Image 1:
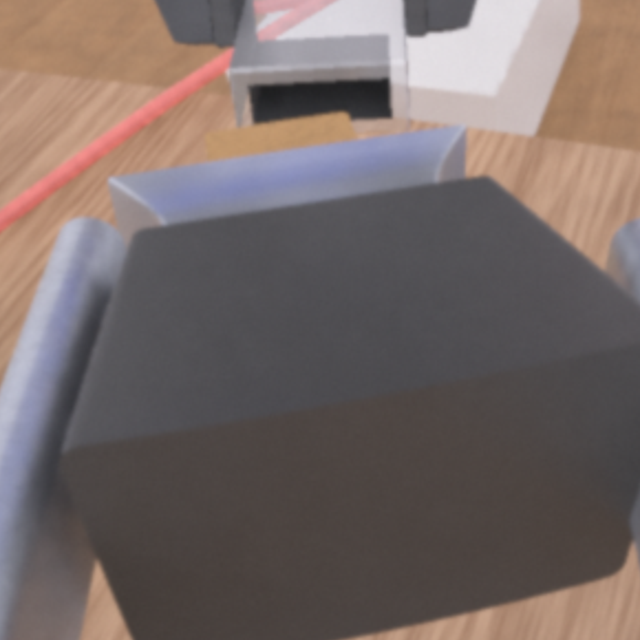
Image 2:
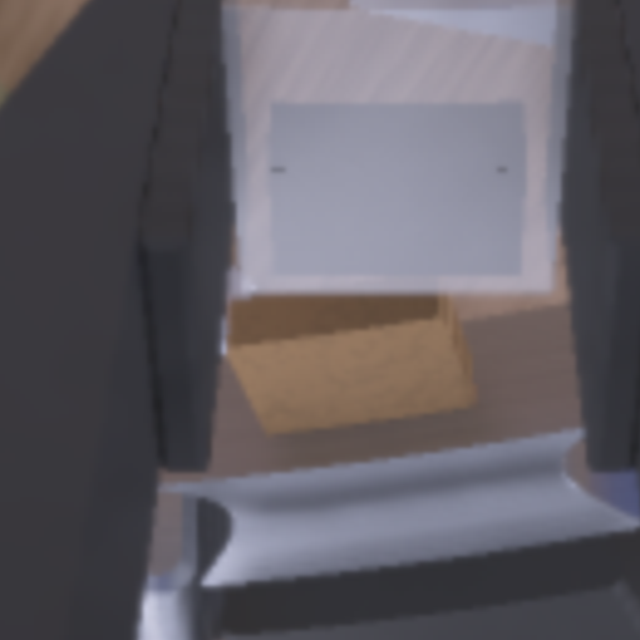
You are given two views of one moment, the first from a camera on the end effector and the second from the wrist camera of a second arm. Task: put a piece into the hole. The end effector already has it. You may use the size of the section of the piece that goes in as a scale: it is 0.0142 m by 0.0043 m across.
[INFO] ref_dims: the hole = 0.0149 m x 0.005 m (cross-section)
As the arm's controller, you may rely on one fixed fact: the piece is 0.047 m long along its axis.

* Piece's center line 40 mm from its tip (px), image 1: [365, 447]
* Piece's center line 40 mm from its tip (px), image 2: [456, 595]
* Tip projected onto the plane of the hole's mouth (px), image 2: [330, 242]
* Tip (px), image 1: [277, 139]
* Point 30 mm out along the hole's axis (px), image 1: [306, 287]

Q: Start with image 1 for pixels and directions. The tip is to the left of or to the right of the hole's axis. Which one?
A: Left

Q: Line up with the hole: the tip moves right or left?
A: Right
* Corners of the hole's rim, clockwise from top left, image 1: [247, 84], [390, 77], [392, 119], [252, 125]
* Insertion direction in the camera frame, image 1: [0.00, -0.58, 0.82]
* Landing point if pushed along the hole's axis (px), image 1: [281, 106]

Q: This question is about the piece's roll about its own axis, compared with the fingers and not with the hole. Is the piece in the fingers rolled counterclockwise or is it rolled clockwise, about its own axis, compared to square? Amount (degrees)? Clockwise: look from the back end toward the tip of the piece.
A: Counterclockwise, 2 deg
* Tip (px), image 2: [332, 309]
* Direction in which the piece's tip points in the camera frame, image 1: [-0.22, -0.58, 0.78]
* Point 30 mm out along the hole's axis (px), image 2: [396, 508]

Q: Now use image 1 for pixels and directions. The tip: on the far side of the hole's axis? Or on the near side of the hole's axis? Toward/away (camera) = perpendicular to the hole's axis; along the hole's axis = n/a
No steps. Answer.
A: Far side

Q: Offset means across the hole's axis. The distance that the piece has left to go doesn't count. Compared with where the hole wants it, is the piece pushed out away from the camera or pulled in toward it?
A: Pushed out
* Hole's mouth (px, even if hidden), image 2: [397, 246]

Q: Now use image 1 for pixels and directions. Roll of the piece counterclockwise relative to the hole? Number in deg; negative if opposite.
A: -1

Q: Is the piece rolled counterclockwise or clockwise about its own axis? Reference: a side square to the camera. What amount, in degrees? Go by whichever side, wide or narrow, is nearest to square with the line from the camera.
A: Clockwise, 9 deg
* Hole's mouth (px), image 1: [320, 101]

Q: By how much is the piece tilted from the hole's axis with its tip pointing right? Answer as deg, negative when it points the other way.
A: -13
